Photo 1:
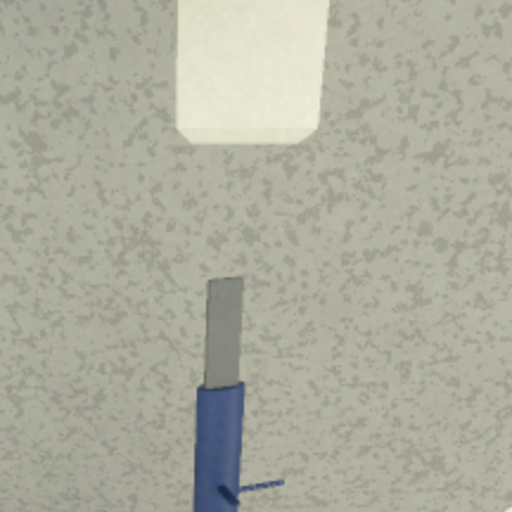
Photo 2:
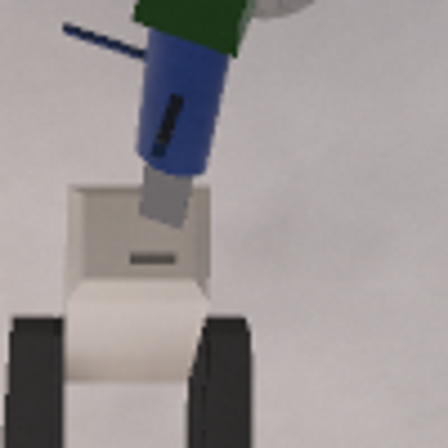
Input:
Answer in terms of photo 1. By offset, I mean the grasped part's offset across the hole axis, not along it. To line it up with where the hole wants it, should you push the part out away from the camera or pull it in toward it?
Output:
Push out
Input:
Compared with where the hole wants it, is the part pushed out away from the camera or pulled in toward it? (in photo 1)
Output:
Pulled in
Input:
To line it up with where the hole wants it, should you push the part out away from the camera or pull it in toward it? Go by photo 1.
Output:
Push out
